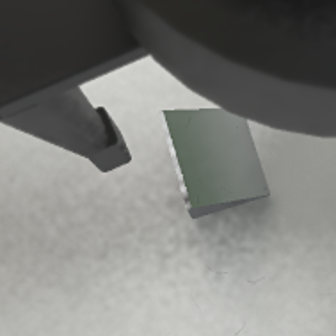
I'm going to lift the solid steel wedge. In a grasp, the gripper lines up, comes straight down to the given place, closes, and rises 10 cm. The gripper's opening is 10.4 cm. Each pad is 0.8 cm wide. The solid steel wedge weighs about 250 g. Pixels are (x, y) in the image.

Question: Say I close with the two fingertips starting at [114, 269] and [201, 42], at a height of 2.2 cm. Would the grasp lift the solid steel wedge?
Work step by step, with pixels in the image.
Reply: Way in: clear.
The fingers overlap it by 1.5 cm from their tips.
They meet a corner or a slope.
That's too steep for friction to hold.
Answer: No
